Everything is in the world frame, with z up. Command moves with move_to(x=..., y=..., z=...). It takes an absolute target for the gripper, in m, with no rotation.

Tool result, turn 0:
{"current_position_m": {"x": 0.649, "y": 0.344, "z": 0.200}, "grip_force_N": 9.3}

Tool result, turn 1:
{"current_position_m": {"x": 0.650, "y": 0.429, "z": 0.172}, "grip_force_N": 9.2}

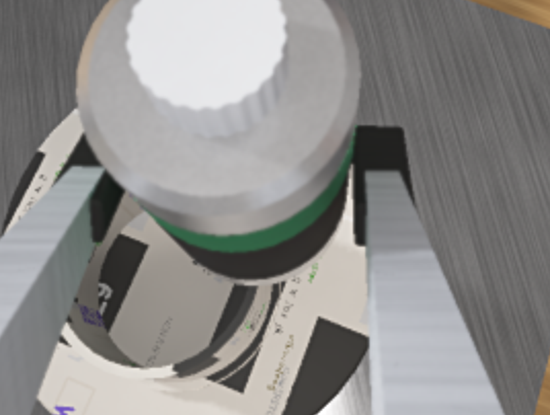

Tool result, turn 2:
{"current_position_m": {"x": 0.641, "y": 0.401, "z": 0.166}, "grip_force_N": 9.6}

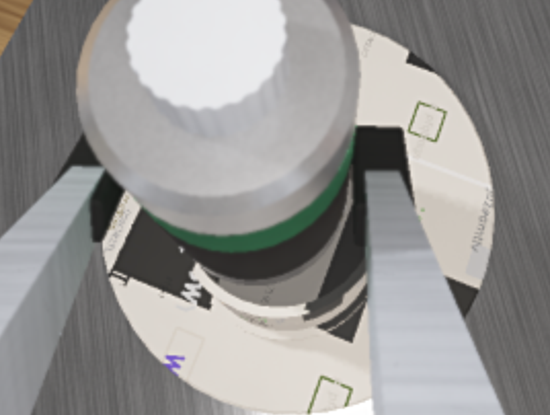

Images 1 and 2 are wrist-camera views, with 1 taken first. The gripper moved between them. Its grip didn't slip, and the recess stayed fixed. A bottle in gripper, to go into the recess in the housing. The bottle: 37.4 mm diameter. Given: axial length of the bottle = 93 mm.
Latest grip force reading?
9.6 N

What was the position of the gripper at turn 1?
{"x": 0.650, "y": 0.429, "z": 0.172}

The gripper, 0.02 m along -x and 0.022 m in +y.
move_to(x=0.621, y=0.423, z=0.166)
